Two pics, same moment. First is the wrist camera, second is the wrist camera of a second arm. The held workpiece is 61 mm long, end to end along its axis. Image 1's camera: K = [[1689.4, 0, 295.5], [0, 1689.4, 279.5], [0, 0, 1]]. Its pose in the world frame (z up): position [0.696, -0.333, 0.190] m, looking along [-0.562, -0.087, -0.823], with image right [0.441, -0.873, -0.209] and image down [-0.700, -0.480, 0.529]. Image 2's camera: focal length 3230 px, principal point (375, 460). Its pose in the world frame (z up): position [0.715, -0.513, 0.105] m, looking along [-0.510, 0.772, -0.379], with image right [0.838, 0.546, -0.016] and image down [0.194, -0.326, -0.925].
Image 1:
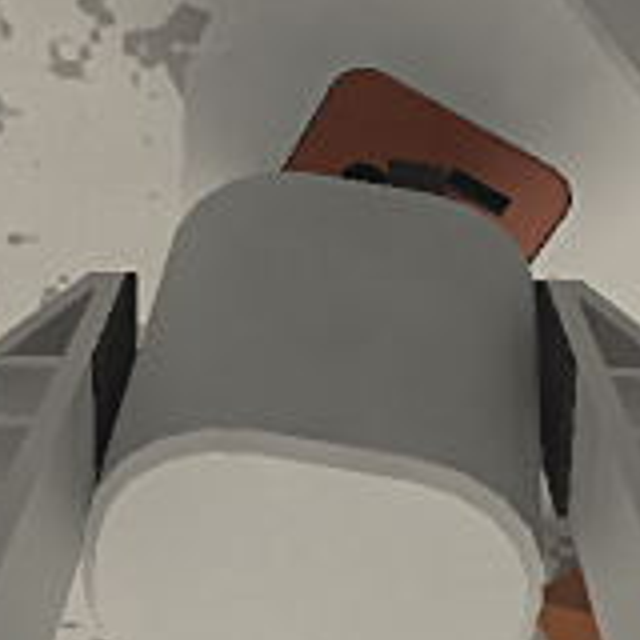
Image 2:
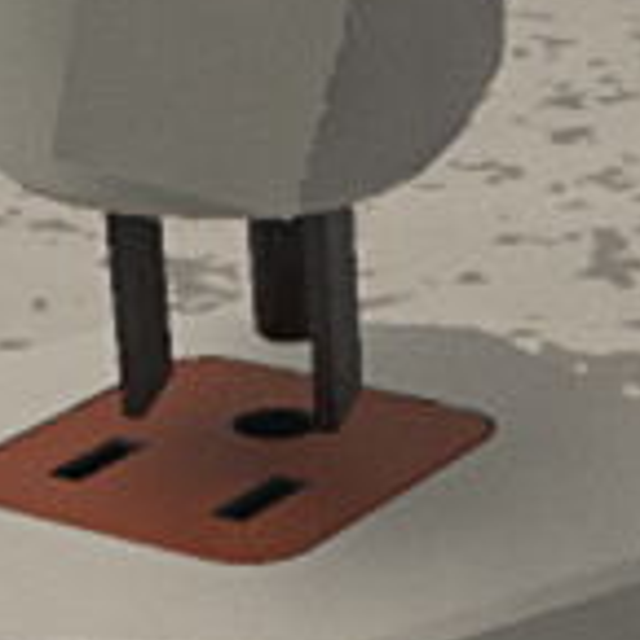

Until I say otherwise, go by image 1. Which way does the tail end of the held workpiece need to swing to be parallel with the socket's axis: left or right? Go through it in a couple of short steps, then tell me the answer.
Leading end at (360, 207)
50 mm back along its center line: (319, 509)
If it were straight, that would be at (257, 495)
The difference has a component of 62.9 px right
At about 11.69 px/mm, that's 62.9 / 11.69 = 5.4 mm
Its tail end leans asin(5.4 / 50) = 6° that way, so its leading end points left
Answer: left
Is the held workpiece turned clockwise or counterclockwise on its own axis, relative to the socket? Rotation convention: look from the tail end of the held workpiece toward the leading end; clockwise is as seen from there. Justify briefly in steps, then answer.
Across its leading end, its midline runs from (287, 195) to (434, 220)
Matched to the socket, that would run from (294, 175) to (426, 239)
So it's rolled about 19° counterclockwise
Answer: counterclockwise
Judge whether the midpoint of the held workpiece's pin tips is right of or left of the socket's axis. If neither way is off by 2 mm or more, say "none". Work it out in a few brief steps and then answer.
Leading end at (360, 207), socket at (409, 211)
Gap along the axis ≈ 3.8 mm
Pushed straight in, it lands at (366, 191)
Its miss has a component of 47.2 px left
Scale that way ≈ 8.94 px/mm
Offset = 47.2 / 8.94 = 5.3 mm
Answer: left
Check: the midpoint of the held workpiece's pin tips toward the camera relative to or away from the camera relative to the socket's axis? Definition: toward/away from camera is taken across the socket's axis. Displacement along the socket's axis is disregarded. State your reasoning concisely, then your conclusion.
Image 1: leading end at (360, 207), socket at (409, 211)
Image 2: leading end at (265, 371), socket at (224, 452)
Let g be the gap along the axis, d the offset away from image 1's camera, and s the offset to the right in image 1
s ≈ -5.3 mm
In image 1 it looks 1.2 mm out along the axis: 0.52 g + 0.86 d + 0.02 s = 1.2
In image 2 it looks 5.2 mm out along the axis: 0.93 g + 0.15 d - 0.34 s = 5.2
Solving: g = 3.8 mm, d = -0.8 mm
Answer: toward
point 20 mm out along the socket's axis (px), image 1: (379, 308)
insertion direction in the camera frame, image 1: [0.21, -0.53, 0.82]
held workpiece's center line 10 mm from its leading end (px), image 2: (256, 232)
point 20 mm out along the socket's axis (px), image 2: (213, 155)
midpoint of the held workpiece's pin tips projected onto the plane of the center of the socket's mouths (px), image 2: (267, 425)
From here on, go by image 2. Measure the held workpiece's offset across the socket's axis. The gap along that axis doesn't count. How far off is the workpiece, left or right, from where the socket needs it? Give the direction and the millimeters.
2.8 mm right
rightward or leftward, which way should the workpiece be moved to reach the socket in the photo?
leftward
